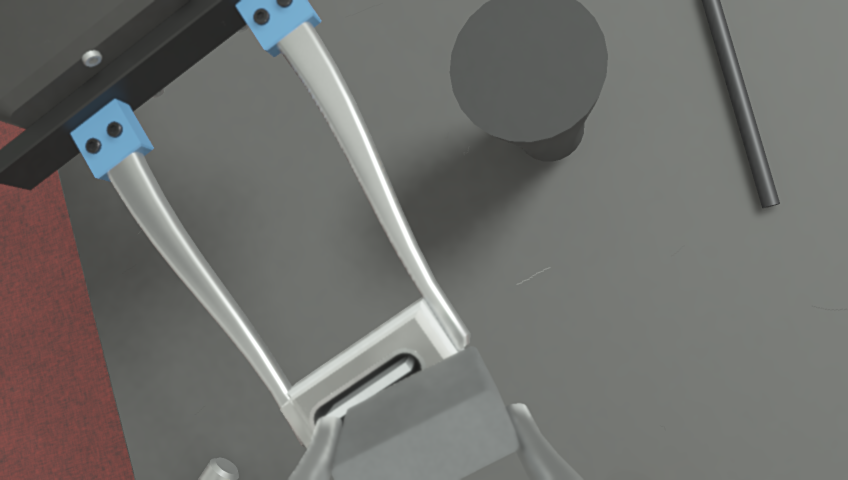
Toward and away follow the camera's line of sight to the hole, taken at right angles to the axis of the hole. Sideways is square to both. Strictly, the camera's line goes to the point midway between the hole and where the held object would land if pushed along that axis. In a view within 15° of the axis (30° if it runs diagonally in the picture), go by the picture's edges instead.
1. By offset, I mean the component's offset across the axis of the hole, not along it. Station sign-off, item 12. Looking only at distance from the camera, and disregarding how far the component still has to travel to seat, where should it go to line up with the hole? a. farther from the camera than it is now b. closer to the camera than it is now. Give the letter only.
a
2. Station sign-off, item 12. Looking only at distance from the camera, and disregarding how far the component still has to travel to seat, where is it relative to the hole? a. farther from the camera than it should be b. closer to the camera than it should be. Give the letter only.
b
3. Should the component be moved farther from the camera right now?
Yes
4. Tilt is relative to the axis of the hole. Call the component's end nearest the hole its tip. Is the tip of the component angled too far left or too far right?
Too far left
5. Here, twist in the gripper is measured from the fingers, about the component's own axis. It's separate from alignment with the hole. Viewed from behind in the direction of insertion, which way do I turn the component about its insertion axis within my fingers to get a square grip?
Clockwise
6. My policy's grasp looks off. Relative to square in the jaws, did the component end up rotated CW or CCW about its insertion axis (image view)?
CCW
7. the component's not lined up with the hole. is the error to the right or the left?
to the right
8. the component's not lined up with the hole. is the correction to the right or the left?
to the left
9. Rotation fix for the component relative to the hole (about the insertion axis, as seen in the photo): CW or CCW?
CCW
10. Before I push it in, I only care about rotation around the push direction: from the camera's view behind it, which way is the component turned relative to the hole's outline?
Clockwise
